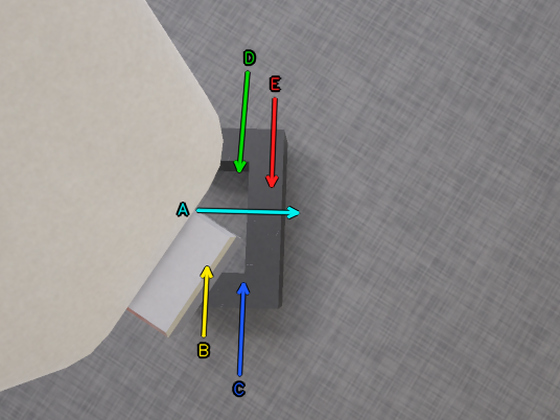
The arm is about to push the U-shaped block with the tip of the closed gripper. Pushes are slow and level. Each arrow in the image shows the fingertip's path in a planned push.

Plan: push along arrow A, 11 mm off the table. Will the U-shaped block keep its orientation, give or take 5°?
No
